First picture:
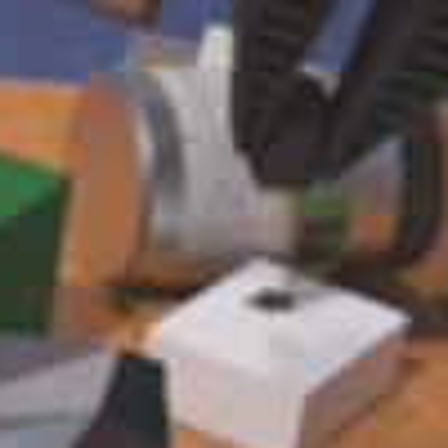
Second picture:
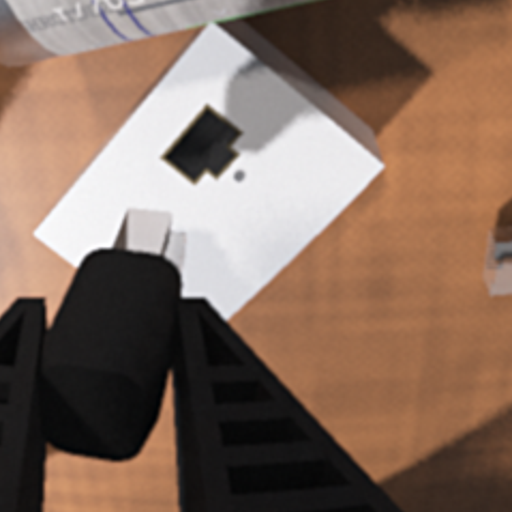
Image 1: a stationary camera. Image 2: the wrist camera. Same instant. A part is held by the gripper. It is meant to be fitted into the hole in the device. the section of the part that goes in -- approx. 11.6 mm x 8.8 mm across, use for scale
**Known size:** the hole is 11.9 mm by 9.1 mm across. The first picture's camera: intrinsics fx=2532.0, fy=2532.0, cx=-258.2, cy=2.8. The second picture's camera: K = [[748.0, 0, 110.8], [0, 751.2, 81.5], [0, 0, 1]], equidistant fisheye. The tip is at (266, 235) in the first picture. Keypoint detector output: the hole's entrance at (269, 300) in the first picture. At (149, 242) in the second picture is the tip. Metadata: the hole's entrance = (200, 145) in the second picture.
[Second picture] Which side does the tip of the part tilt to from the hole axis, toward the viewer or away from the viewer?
toward
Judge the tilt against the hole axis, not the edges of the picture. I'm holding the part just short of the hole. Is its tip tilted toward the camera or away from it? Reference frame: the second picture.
Toward the camera.
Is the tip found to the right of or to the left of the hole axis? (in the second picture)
left
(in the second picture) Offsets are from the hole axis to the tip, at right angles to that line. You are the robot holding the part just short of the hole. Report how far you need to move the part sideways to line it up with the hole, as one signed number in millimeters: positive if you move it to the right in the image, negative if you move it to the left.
+3.2 mm
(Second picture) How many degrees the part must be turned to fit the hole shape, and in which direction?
36° clockwise
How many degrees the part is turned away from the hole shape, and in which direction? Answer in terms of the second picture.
36° counterclockwise
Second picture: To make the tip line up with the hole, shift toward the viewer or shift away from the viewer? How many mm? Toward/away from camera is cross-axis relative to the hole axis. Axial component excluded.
9.3 mm toward
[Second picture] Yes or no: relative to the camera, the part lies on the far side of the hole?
Yes
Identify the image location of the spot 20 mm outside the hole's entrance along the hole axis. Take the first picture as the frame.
(284, 221)
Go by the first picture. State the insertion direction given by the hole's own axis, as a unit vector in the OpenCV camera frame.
[-0.09, 0.93, 0.35]
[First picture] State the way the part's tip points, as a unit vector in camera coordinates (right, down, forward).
[-0.09, 0.91, 0.39]
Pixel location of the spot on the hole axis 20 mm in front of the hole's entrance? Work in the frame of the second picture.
(186, 195)
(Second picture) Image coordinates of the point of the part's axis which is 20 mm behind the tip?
(122, 322)
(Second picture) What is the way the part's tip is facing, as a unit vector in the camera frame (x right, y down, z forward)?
[0.21, -0.32, 0.92]
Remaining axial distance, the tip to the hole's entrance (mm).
20.0 mm
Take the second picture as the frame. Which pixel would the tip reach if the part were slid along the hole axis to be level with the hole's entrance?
(168, 187)
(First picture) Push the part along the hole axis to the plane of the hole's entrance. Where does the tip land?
(251, 315)
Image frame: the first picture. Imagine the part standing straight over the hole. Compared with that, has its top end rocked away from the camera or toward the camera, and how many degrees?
Toward the camera, 2 degrees.
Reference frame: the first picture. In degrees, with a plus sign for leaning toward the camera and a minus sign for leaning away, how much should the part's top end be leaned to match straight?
-2°
